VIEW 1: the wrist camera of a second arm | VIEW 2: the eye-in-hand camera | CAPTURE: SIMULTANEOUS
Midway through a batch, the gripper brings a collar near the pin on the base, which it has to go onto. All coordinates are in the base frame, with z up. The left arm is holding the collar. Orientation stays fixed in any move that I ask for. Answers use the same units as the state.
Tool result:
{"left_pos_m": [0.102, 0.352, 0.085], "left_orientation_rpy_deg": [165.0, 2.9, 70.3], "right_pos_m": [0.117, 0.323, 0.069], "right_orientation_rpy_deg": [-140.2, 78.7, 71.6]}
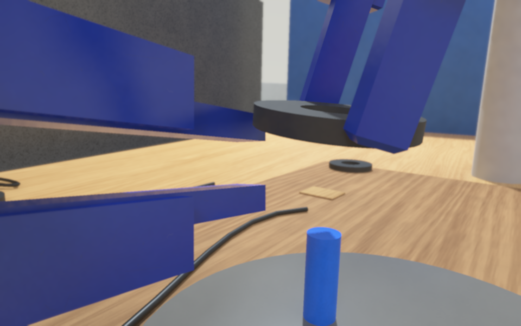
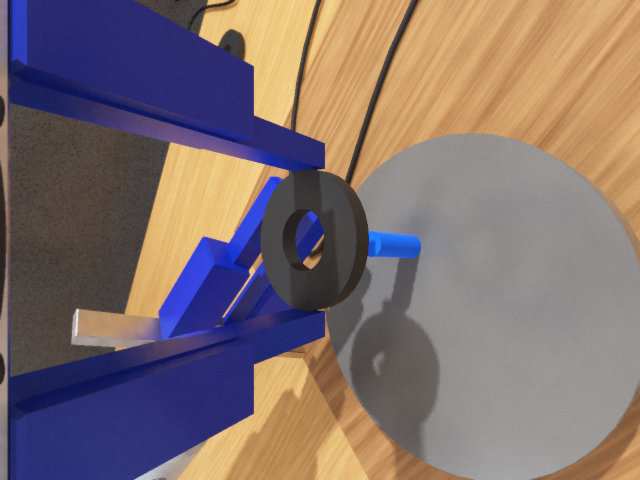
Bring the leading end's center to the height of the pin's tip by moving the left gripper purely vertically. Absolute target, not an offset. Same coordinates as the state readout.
[0.102, 0.352, 0.051]
